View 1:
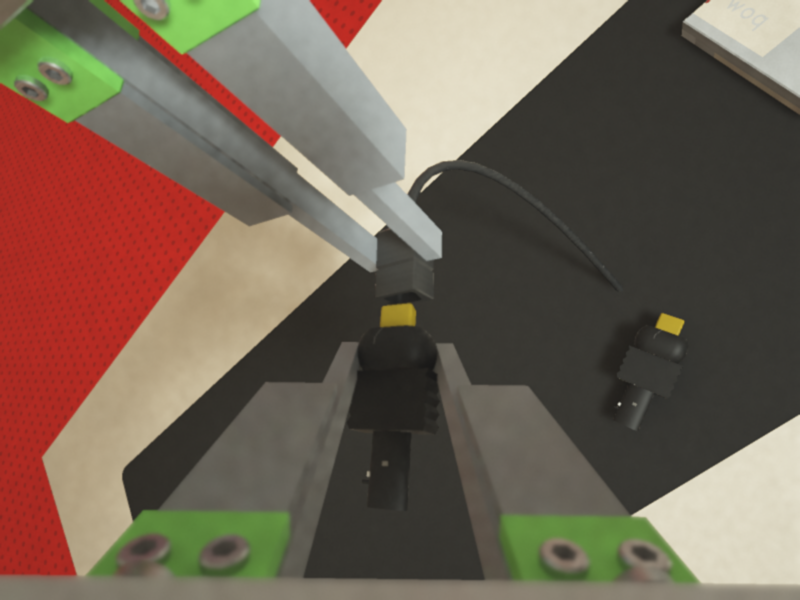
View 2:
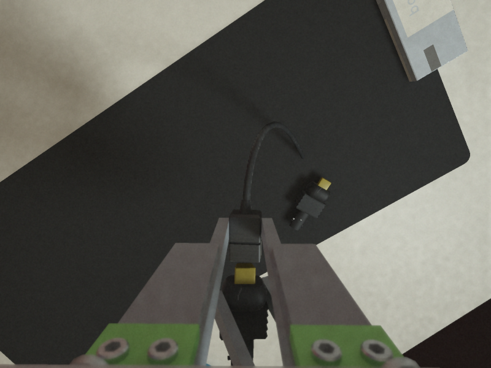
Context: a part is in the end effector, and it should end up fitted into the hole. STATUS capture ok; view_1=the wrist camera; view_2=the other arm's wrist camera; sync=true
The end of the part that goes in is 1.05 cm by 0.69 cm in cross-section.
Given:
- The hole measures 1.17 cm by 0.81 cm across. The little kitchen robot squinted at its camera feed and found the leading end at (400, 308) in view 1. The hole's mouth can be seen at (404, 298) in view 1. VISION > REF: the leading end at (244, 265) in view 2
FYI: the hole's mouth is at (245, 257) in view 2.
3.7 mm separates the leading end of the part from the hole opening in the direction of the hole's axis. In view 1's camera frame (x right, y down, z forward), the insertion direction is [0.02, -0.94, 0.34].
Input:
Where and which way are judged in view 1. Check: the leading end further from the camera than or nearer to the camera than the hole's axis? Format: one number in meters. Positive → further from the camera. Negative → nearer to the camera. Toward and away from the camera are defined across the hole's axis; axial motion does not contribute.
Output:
-0.001
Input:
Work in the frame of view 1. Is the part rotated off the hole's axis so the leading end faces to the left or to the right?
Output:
right
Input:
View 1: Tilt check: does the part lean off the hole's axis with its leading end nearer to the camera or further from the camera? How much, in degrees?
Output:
further, 2°
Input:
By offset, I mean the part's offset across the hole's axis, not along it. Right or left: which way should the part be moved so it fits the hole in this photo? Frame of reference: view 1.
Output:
right
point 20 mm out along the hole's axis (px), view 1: (402, 360)
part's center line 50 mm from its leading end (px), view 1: (388, 479)
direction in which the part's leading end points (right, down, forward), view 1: [0.07, -0.93, 0.36]
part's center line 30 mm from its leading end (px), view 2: (243, 320)
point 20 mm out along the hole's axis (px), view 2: (245, 293)
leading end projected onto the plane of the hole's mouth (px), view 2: (244, 258)
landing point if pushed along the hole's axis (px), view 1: (400, 297)
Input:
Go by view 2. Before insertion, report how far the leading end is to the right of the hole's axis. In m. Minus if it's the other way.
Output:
0.000
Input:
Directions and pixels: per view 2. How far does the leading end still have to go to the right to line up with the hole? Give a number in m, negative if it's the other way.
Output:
0.000
